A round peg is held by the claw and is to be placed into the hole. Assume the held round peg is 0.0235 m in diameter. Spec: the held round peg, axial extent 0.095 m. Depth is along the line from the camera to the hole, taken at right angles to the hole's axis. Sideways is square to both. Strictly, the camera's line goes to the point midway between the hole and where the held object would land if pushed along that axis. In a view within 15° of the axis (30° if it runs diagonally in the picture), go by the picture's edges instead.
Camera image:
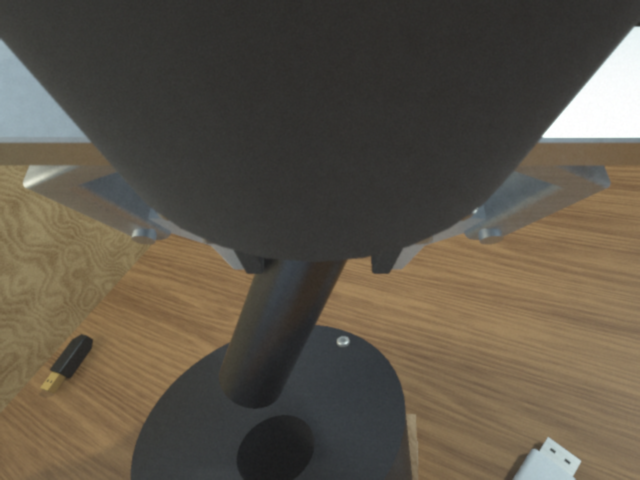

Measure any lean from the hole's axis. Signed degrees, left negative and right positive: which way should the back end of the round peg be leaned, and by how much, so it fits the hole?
-26°
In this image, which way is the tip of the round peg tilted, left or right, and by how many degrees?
Left, 26 degrees
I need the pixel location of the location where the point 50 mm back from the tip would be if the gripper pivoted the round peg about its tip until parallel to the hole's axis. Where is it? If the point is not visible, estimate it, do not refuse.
[212, 258]
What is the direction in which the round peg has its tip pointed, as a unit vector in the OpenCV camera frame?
[-0.36, 0.82, 0.45]
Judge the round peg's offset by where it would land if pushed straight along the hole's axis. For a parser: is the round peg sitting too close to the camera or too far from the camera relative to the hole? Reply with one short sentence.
It is too far from the camera.
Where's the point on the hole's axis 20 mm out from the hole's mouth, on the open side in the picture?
[262, 403]
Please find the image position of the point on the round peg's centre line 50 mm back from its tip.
[296, 275]
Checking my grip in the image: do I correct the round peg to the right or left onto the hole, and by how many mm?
Right, 1.7 mm
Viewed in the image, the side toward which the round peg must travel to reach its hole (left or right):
Right
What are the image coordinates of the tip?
[250, 382]
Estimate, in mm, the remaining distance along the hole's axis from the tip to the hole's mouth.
15.1 mm
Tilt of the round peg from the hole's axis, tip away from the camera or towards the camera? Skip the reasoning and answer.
away
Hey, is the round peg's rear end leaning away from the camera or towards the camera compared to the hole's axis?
towards
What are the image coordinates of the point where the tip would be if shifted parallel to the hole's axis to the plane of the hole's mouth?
[259, 412]
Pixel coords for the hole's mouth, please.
[275, 448]
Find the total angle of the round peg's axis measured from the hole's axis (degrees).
31°
